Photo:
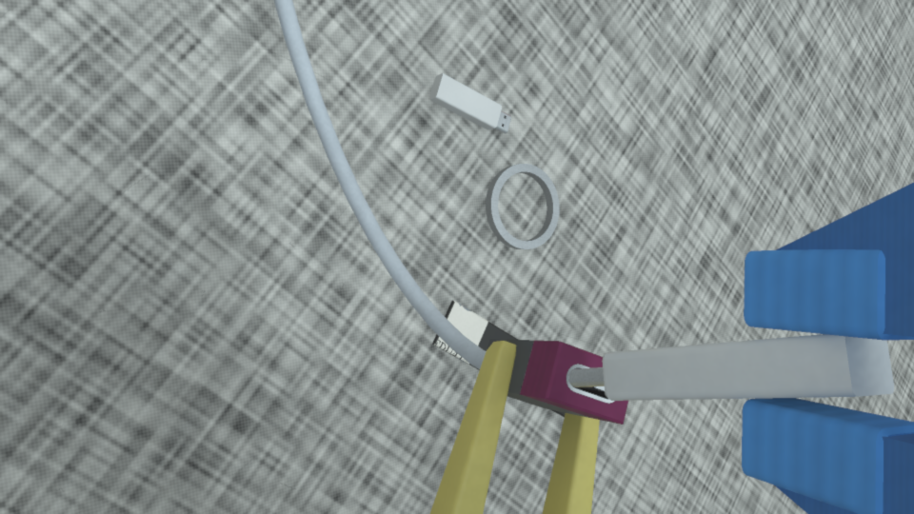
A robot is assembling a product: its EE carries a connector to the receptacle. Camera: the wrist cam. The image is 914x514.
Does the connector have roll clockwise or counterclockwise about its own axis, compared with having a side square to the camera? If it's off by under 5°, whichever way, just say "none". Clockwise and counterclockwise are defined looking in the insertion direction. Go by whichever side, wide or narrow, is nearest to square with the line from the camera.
none
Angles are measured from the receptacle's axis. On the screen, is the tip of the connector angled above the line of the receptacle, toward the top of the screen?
No
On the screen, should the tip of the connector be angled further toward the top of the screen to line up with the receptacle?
Yes
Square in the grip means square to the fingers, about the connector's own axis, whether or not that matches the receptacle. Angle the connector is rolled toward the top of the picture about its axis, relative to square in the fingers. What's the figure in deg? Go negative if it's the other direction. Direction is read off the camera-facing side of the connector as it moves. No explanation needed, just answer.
3
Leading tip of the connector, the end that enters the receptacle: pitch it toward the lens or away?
Away
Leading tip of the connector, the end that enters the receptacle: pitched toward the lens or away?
Toward the lens
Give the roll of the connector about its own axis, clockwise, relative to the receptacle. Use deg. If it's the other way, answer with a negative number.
-17
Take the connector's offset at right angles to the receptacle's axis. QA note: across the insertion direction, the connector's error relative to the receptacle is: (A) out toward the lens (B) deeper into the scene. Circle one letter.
A
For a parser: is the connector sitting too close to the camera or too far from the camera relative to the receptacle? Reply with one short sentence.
It is too close to the camera.
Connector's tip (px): (587, 377)
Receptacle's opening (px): (593, 383)
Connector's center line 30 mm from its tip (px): (799, 367)
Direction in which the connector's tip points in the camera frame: [-0.63, 0.17, 0.76]
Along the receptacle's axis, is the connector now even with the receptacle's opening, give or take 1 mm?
No
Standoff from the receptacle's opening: 5 mm
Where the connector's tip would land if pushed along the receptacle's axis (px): (567, 375)
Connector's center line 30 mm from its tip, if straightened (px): (755, 397)
